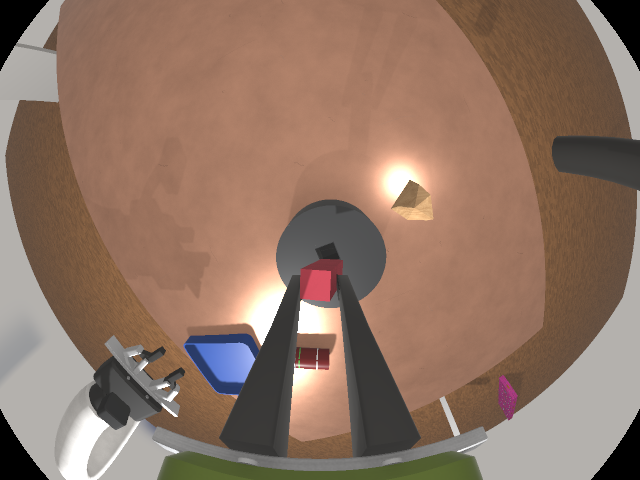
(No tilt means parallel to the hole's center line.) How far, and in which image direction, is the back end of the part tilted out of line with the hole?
10° to the left
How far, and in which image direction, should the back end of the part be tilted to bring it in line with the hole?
10° to the right
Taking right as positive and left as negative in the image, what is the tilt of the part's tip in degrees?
10°
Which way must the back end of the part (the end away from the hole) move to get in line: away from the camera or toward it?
Away from the camera
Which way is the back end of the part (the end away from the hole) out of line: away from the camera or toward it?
Toward it
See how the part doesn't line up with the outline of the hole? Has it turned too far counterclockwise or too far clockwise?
clockwise
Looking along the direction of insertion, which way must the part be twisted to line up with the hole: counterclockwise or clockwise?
counterclockwise
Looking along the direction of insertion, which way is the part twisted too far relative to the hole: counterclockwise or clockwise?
clockwise
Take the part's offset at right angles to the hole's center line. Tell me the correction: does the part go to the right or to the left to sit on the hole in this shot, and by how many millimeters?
To the left, 2.9 millimeters
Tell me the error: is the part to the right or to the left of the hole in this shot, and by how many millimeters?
To the right, 2.9 millimeters
